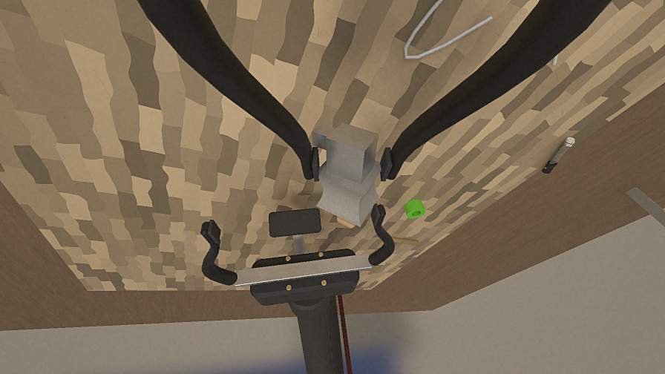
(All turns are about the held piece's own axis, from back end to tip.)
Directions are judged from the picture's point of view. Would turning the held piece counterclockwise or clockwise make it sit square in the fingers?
counterclockwise
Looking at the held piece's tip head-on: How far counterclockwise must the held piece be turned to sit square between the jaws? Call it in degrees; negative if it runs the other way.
-31
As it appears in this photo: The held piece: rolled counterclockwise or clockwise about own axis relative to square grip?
clockwise
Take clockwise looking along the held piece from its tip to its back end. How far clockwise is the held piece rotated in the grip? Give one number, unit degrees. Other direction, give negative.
-31
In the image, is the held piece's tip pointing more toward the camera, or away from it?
away
